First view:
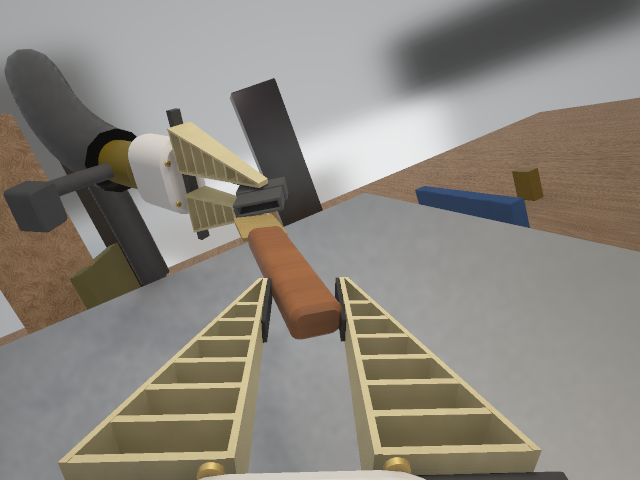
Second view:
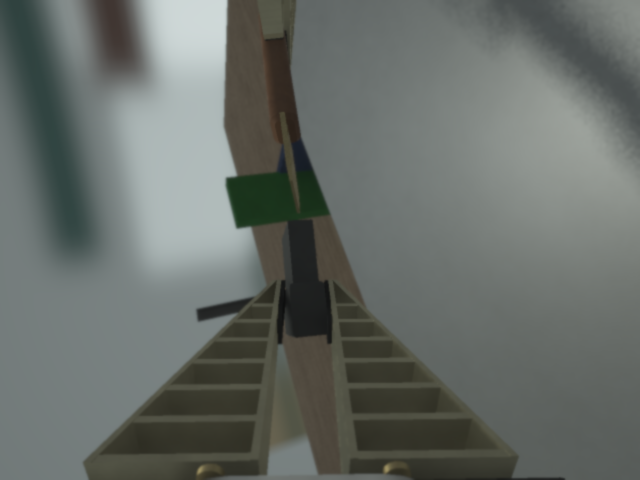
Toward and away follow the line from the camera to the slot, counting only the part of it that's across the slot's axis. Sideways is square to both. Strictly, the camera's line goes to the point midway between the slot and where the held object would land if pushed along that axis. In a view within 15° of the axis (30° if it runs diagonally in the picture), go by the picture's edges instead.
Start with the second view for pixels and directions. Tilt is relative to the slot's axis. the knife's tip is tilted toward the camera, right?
yes
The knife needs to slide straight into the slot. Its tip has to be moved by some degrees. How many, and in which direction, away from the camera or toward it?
17 degrees, away from the camera.
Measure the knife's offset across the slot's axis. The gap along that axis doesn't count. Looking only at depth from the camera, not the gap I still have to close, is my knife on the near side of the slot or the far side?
It's on the near side.
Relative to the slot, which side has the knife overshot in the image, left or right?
Right
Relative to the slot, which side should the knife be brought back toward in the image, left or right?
Left
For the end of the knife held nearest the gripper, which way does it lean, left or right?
left
